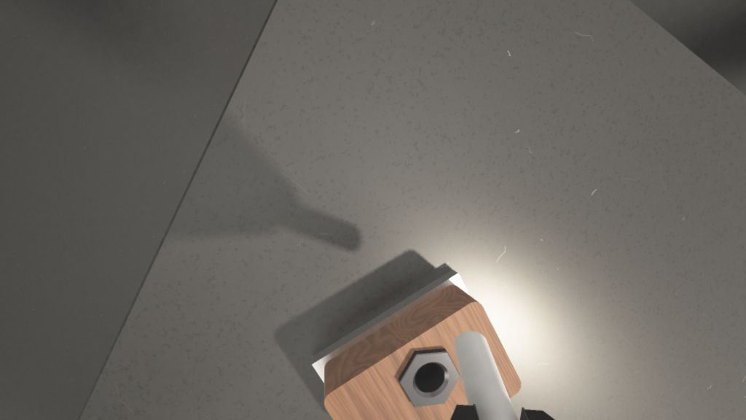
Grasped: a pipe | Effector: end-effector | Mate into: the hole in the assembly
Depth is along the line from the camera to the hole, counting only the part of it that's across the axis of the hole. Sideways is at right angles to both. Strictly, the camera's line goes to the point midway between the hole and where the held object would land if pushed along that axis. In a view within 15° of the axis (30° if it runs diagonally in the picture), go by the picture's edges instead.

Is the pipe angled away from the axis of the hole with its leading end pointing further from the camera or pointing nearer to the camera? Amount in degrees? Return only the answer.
Nearer, 1 deg
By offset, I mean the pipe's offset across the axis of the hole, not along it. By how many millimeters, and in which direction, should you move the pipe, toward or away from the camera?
20.7 mm away from the camera
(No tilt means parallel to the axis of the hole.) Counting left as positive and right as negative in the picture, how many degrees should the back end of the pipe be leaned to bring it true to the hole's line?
-19°
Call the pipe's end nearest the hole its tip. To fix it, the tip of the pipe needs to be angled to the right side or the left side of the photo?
It needs to be angled to the left side.
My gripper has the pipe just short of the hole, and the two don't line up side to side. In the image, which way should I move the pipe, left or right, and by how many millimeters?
Left, 24.8 mm
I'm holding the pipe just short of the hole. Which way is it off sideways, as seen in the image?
Right.
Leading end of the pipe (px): (470, 344)
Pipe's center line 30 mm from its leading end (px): (491, 411)
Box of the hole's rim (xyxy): [415, 364, 446, 394]
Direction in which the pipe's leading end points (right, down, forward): [0.10, -0.29, 0.95]
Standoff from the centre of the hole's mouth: 21.0 mm
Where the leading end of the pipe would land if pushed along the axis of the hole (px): (449, 321)
